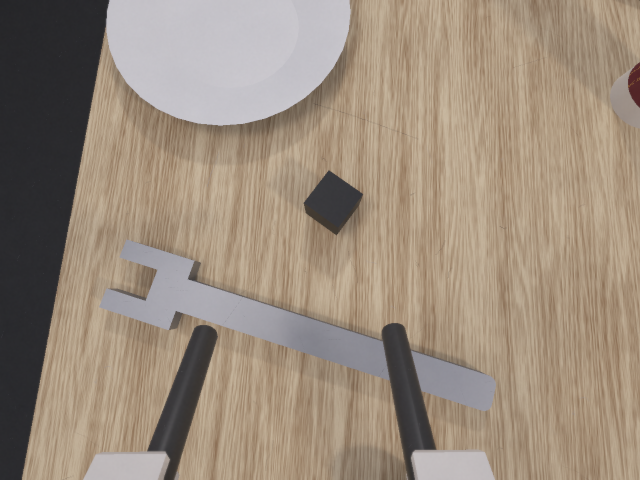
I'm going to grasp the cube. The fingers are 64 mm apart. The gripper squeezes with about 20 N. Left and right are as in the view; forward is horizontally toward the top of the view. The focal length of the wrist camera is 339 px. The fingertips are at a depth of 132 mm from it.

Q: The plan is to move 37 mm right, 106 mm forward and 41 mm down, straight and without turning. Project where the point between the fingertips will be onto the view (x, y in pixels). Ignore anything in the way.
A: (372, 130)

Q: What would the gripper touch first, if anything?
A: Nothing

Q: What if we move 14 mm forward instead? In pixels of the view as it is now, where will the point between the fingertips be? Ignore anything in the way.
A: (299, 296)

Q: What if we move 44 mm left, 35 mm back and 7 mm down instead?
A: (187, 421)

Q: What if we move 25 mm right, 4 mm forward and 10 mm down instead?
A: (361, 320)

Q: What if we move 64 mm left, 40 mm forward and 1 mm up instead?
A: (143, 231)
